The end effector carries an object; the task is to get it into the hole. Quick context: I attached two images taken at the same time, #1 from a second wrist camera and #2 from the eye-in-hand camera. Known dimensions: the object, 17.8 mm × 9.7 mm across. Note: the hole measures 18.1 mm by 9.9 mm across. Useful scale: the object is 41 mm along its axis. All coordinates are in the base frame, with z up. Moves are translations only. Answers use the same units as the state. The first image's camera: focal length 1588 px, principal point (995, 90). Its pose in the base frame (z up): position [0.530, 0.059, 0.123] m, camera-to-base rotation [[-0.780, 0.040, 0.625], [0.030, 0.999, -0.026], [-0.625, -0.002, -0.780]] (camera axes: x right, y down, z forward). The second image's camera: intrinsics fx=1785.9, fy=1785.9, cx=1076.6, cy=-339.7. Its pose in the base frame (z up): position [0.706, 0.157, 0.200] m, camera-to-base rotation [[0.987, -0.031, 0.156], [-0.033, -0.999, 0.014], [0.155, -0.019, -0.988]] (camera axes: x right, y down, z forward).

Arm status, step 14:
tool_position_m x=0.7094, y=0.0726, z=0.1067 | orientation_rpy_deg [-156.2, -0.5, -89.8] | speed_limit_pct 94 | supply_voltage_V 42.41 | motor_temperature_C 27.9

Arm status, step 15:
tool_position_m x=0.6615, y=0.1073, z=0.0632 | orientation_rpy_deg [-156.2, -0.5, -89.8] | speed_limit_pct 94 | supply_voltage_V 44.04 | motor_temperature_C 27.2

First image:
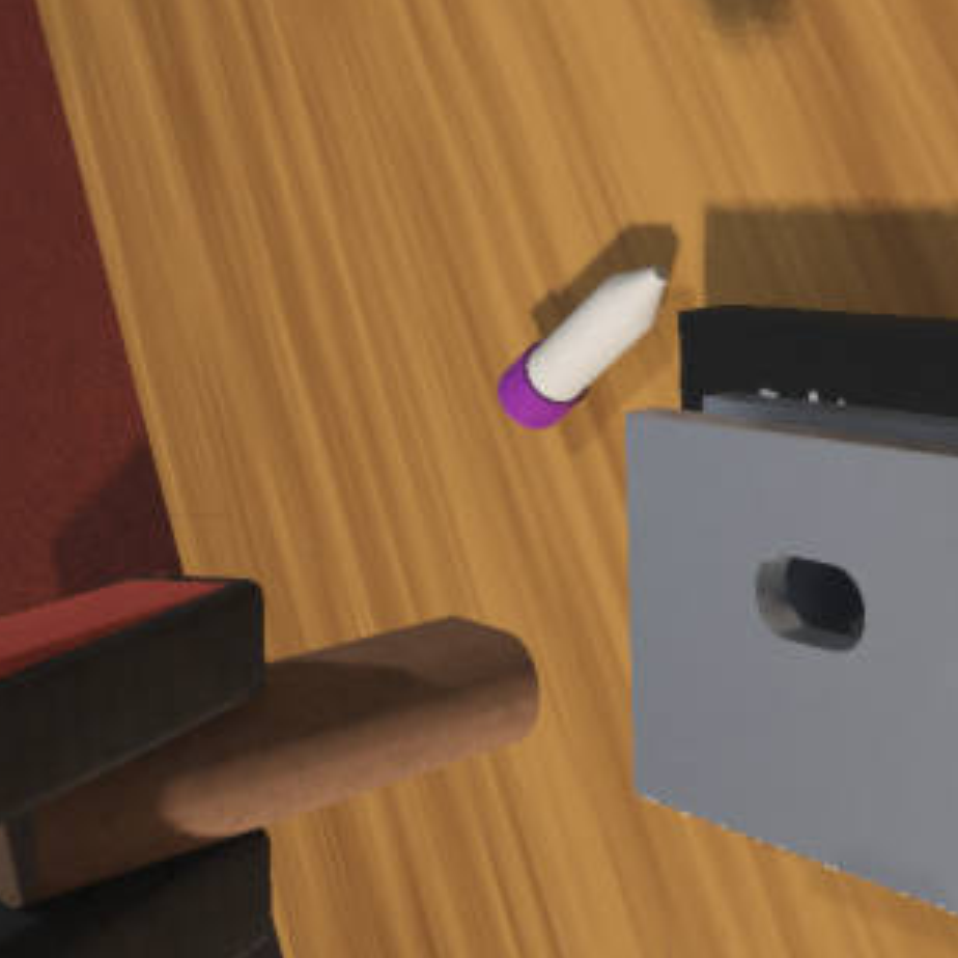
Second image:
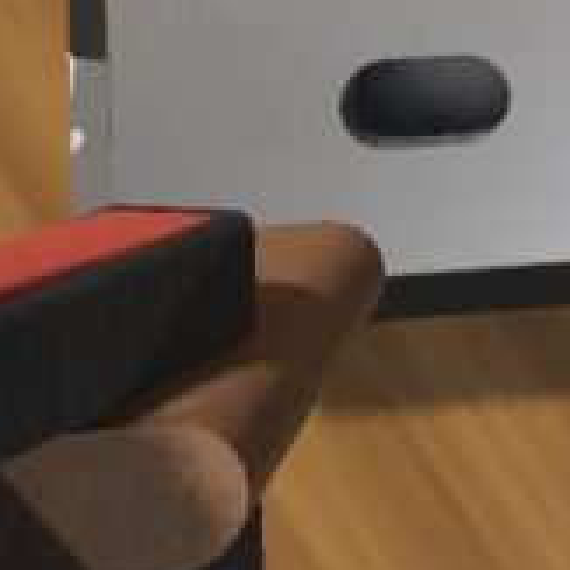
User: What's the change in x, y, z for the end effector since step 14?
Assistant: x=-0.0479, y=0.0347, z=-0.0435

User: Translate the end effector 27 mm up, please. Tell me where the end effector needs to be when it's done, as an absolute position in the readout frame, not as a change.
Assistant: x=0.6615, y=0.1073, z=0.0902

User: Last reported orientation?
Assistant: [-156.2, -0.5, -89.8]

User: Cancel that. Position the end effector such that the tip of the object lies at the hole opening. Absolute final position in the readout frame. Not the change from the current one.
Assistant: x=0.6650, y=0.1122, z=0.0180
